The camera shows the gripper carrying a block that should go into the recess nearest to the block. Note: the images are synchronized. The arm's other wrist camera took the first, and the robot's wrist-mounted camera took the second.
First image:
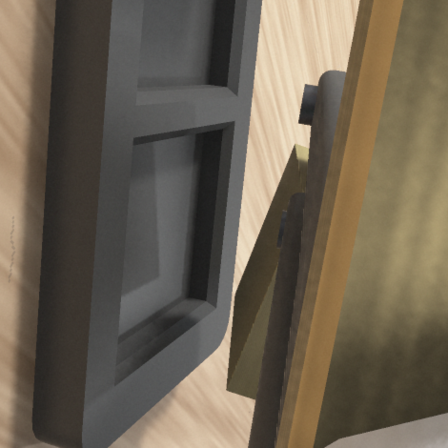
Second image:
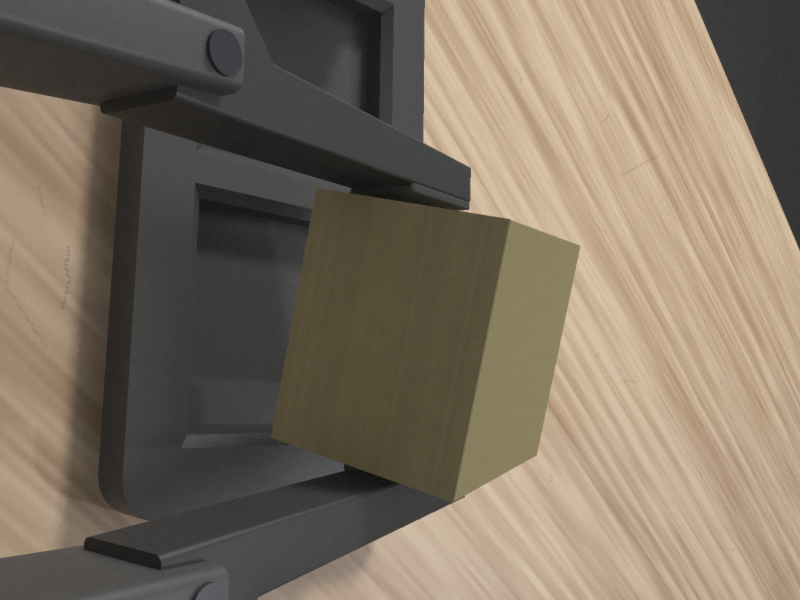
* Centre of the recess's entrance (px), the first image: (182, 237)
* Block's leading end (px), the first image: (263, 254)
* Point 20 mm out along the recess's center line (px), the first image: (272, 256)
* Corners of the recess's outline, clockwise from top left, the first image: (138, 148), (231, 129), (213, 303), (120, 372)
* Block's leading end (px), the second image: (357, 314)
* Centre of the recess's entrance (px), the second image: (299, 323)
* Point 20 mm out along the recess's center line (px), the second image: (365, 315)
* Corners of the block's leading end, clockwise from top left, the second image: (315, 187), (425, 218), (388, 410), (270, 437)
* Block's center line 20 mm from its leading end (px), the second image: (461, 340)
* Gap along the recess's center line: 18.2 mm
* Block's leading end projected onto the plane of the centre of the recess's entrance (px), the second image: (296, 322)
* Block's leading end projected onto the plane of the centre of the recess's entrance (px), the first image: (181, 237)

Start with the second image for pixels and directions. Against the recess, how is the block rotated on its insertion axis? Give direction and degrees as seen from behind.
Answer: Anticlockwise 3°

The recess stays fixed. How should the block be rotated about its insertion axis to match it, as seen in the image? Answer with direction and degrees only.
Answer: clockwise 3 degrees

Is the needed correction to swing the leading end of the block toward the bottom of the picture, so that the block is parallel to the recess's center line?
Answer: Yes

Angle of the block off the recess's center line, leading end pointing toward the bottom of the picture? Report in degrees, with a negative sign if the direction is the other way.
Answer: -18

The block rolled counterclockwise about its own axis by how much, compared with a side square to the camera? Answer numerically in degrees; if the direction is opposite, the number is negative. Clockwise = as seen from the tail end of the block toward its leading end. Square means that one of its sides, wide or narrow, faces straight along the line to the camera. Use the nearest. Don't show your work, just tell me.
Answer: 7

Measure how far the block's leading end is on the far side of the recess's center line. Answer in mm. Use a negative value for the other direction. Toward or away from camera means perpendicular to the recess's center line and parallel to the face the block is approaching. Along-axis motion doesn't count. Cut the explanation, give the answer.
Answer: -0.5

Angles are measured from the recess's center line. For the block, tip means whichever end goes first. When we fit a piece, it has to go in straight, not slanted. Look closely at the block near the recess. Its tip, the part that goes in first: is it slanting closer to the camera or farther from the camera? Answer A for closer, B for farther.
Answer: A
